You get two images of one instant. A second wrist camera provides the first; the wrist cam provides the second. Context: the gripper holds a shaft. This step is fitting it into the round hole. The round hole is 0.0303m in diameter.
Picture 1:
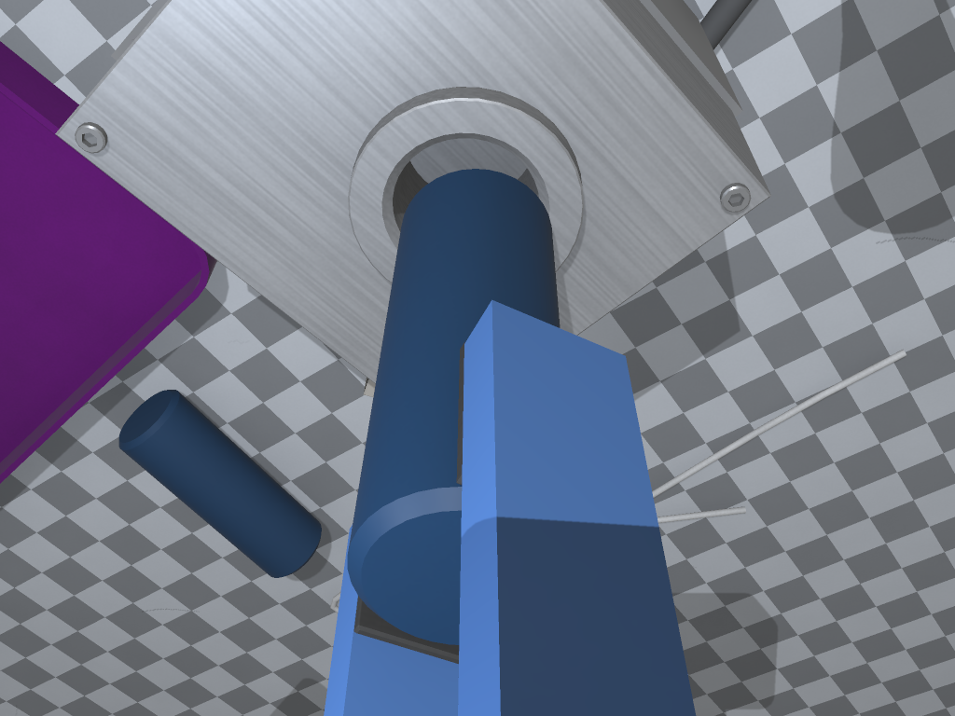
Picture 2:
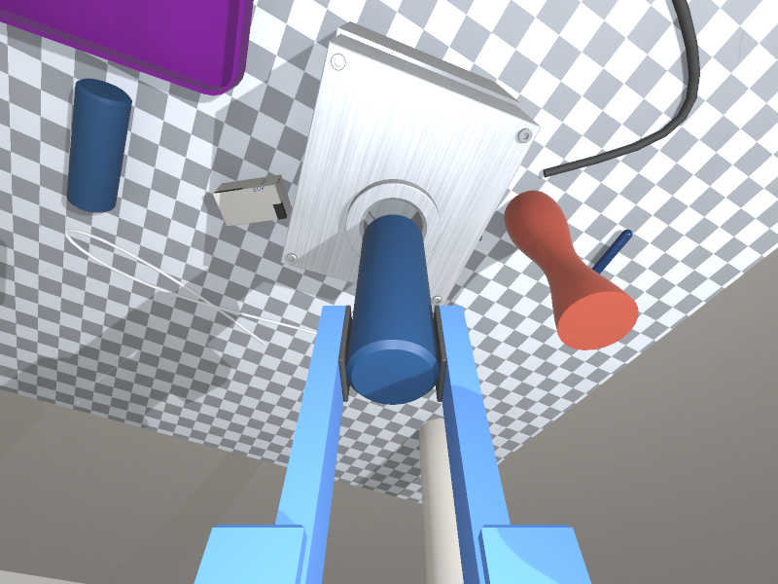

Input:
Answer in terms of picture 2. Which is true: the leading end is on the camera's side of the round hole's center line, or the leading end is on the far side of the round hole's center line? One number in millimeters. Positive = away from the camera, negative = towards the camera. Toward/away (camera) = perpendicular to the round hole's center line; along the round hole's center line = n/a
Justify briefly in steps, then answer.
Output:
Picture 2: leading end at (392, 240), round hole at (393, 229)
Picture 1: leading end at (476, 232), round hole at (465, 211)
Let g be the gap along the axis, d the offset away from picture 2's camera, and s the offset to the right in picture 2
s ≈ -0.2 mm
In picture 2 it looks 5.4 mm out along the axis: 0.46 g + 0.89 d = 5.4
In picture 1 it looks 2.5 mm across the axis (right is positive): 0.92 d + 0.4 s = 2.5
Solving: g = 6.3 mm, d = 2.8 mm
Answer: 2.8
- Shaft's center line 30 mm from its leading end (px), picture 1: (473, 318)
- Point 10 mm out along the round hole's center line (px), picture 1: (464, 236)
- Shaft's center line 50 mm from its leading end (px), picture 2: (392, 302)
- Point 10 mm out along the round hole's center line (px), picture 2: (393, 239)
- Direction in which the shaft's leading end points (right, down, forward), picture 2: [0.00, -0.59, 0.80]
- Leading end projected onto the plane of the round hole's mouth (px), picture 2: (392, 234)
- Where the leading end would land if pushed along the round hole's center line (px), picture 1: (477, 217)
